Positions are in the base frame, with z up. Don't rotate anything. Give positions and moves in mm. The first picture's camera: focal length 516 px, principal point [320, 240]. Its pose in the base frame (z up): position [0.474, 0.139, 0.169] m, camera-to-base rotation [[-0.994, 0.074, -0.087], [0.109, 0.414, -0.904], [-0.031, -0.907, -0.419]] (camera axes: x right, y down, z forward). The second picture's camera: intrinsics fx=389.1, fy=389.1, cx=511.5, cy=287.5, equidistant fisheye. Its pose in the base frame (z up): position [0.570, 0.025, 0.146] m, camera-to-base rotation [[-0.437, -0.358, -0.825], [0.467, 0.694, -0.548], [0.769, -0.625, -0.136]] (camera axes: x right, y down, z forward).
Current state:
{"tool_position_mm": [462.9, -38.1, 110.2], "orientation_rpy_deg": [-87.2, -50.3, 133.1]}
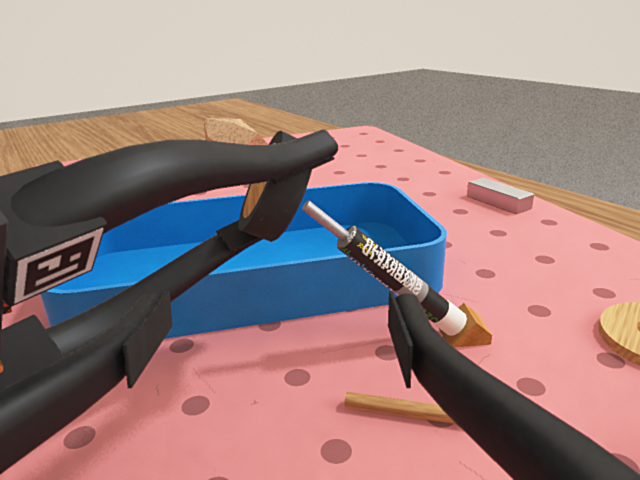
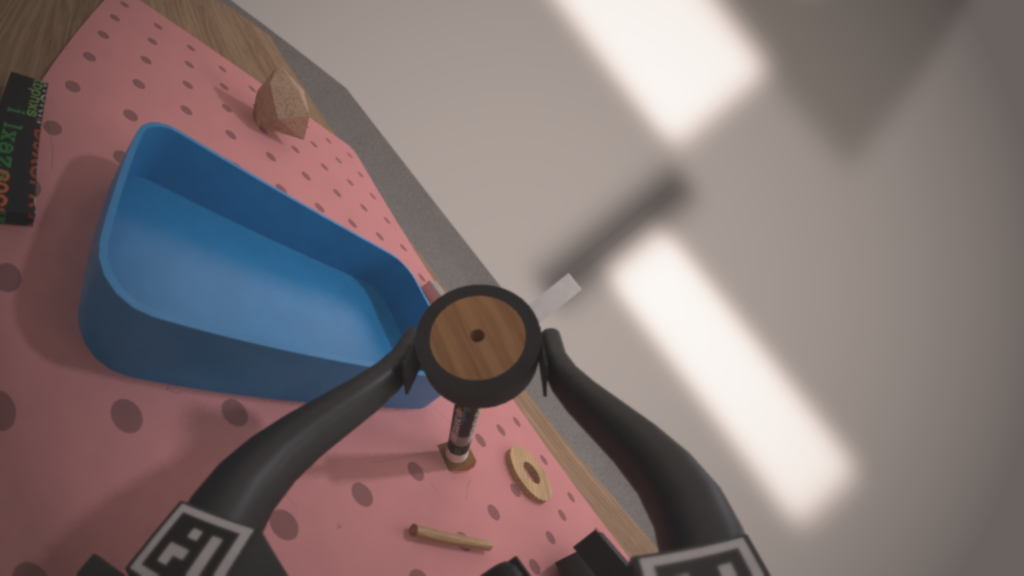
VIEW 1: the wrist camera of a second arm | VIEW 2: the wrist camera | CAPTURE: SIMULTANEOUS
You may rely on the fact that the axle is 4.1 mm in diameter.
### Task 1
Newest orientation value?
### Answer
[-87.2, -50.3, 133.1]
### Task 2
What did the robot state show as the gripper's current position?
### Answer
[462.9, -38.1, 110.2]
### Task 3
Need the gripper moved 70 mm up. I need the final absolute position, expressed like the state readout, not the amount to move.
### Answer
[462.9, -38.1, 180.2]
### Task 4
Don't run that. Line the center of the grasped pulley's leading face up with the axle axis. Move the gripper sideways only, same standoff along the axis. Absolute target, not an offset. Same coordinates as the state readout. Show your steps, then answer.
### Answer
Now at [462.9, -38.1, 110.2]
Move by [0.0, 0.1, 0.0]
x: 462.9 + 0.0 = 462.9
y: -38.1 + 0.1 = -38.0
z: 110.2 + 0.0 = 110.2
Final answer: [462.9, -38.0, 110.2]
